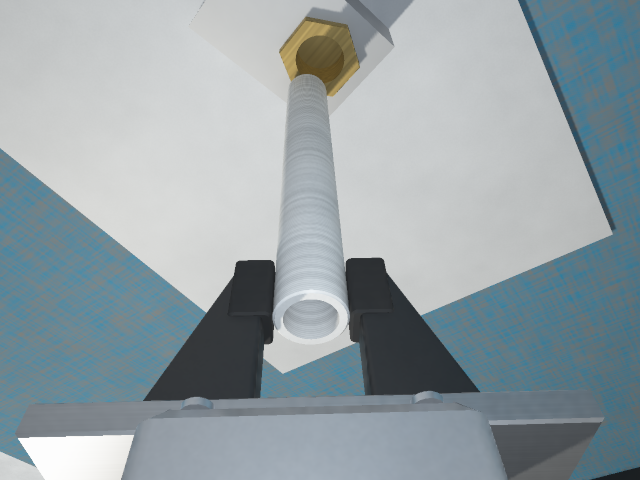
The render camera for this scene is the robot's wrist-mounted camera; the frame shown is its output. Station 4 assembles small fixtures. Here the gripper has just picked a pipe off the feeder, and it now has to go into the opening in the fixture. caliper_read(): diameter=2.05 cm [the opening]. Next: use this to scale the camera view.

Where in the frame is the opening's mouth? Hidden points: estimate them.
(319, 60)
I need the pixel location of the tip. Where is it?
(306, 93)
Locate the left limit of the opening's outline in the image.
(295, 59)
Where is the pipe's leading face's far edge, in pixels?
(306, 112)
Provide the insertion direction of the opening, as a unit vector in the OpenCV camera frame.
[0.00, -0.65, 0.76]
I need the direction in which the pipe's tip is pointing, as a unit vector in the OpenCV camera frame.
[-0.03, -0.60, 0.80]
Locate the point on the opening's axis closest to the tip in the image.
(319, 63)
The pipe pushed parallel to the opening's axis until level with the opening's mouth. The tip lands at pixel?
(307, 89)
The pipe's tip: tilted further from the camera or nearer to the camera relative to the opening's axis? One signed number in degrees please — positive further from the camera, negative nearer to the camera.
3
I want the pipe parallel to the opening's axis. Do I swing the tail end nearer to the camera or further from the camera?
Further
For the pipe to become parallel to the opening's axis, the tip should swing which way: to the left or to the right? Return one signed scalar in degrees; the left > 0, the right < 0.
-2
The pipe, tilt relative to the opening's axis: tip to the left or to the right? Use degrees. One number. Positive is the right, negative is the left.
-2
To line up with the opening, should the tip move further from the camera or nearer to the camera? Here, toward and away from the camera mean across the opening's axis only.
Nearer
